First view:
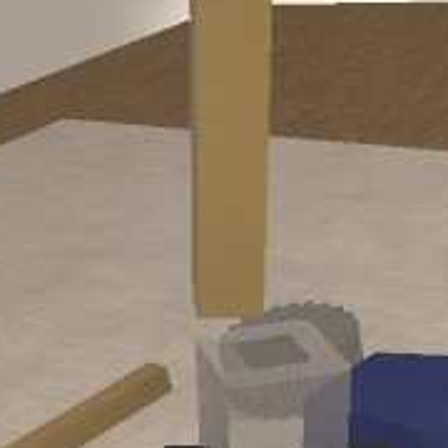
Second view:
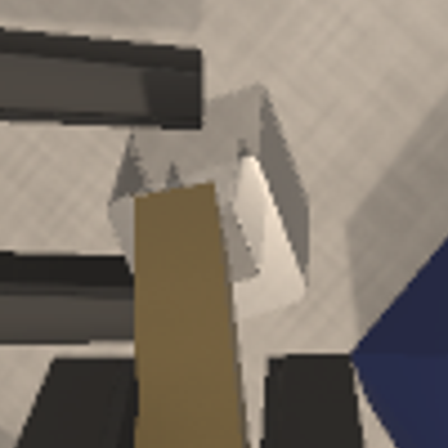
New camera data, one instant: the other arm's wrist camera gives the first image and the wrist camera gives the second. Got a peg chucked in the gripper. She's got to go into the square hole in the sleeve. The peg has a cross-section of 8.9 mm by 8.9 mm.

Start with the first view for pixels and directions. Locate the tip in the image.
(227, 307)
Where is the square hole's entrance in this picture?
(271, 351)
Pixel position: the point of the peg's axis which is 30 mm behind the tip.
(229, 75)
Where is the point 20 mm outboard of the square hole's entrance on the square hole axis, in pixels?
(271, 216)
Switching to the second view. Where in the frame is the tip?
(181, 226)
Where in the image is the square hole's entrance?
(207, 251)
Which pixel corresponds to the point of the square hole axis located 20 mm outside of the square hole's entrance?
(195, 323)
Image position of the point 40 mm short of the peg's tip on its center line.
(191, 398)
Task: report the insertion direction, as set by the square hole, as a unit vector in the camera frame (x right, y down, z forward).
[0.01, -0.49, 0.87]
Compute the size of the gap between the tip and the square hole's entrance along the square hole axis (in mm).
7.8 mm
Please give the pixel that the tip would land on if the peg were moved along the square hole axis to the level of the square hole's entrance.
(186, 201)
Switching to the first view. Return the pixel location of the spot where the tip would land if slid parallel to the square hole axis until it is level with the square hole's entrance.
(228, 358)
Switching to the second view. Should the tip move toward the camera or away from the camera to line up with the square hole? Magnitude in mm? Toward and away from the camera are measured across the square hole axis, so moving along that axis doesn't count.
Away, 5.5 mm
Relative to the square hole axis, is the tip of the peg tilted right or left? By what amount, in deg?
Left, 6 degrees
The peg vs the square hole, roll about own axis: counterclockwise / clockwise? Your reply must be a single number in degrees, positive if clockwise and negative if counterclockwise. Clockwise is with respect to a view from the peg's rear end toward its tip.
+10
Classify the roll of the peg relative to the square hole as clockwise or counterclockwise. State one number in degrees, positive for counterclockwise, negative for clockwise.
-10
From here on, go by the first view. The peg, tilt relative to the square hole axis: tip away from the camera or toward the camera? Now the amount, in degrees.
Toward, 6 degrees
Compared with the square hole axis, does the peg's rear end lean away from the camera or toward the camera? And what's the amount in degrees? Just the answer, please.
Away, 6 degrees
